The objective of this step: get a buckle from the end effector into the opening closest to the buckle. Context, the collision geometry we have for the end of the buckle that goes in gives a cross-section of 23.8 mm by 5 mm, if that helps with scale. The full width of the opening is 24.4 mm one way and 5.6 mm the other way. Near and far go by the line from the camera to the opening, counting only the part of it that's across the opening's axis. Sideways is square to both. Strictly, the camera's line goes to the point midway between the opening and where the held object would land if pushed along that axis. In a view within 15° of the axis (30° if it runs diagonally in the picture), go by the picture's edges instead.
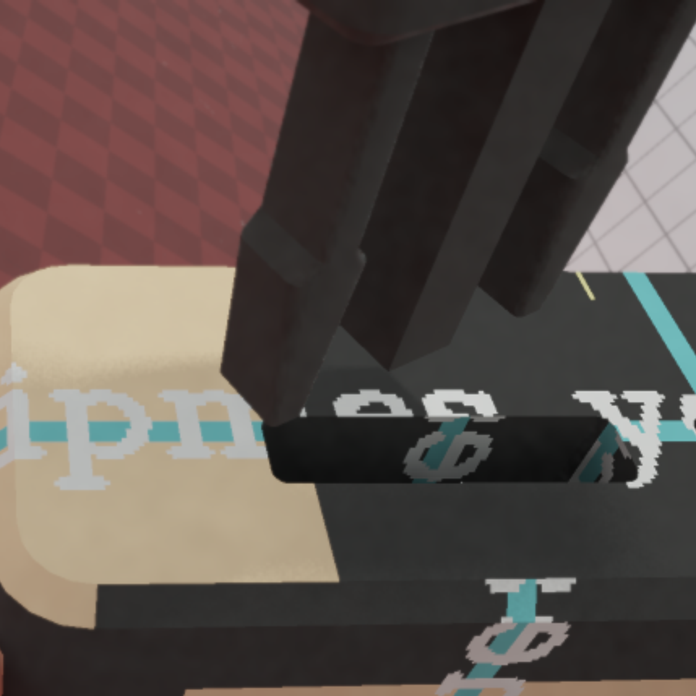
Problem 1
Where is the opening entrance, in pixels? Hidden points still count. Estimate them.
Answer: [448, 448]
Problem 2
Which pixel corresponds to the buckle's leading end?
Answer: [387, 336]
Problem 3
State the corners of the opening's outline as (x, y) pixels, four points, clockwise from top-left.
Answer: [258, 416], [610, 416], [644, 482], [274, 483]
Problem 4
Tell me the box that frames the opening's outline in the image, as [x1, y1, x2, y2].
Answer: [258, 416, 644, 483]
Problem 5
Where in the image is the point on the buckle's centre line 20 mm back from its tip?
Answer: [516, 20]
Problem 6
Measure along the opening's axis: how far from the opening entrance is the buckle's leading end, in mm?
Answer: 9.3 mm
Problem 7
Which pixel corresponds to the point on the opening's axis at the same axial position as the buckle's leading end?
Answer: [501, 349]
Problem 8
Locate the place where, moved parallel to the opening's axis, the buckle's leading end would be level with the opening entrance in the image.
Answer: [346, 437]
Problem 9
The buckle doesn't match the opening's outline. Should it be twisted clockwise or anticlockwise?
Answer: clockwise
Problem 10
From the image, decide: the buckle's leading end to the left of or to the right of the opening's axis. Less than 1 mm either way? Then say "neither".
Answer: left
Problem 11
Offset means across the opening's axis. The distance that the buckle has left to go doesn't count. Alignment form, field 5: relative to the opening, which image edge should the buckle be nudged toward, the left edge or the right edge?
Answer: Right edge
